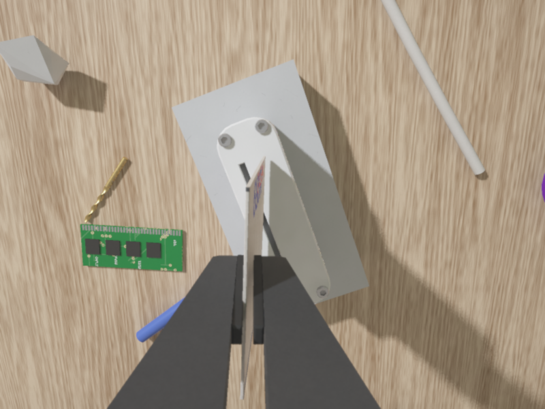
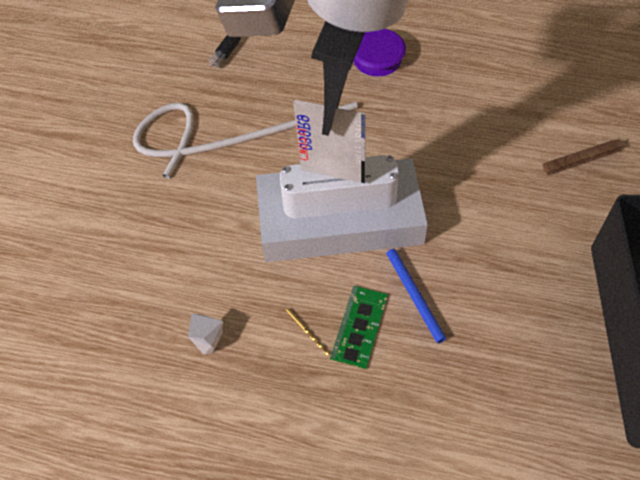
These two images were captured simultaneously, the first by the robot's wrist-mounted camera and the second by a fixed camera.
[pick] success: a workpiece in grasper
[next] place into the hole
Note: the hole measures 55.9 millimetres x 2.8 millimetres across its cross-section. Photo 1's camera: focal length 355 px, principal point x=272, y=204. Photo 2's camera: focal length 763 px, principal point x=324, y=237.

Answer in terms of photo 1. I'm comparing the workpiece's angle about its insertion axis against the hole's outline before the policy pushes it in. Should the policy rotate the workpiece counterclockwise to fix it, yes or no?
Yes.
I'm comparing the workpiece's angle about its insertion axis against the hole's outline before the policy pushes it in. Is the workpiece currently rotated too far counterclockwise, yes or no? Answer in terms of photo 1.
No.
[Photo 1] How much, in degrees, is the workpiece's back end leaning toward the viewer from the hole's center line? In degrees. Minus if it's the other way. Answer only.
1
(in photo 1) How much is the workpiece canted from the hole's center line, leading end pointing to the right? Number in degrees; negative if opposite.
1
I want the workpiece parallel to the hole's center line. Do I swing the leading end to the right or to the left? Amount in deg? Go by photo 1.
1° left
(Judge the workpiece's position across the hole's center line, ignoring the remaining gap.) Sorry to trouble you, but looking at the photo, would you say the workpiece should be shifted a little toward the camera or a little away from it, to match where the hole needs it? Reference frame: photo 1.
away
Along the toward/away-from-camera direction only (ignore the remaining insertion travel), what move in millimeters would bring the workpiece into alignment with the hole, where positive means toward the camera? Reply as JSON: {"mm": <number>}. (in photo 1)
{"mm": -3.2}
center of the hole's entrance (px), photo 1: x=263, y=218
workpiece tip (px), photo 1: x=262, y=213
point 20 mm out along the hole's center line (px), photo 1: x=261, y=231
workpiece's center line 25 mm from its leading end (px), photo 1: x=259, y=228
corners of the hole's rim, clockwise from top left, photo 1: x=239, y=165, x=244, y=162, x=285, y=268, x=280, y=270
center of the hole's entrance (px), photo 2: x=337, y=179
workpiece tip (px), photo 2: x=333, y=176
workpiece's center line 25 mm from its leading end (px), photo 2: x=331, y=158
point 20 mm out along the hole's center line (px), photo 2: x=336, y=164
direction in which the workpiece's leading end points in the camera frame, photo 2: [0.04, 0.52, 0.86]
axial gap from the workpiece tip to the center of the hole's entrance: 0.0031 m
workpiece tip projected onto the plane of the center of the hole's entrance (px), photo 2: x=333, y=178
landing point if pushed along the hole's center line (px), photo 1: x=262, y=211
